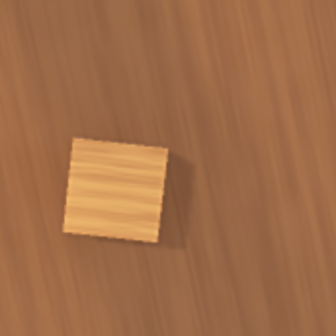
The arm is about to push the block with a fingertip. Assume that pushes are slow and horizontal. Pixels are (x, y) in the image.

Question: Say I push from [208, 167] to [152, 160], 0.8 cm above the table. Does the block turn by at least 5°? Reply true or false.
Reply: true
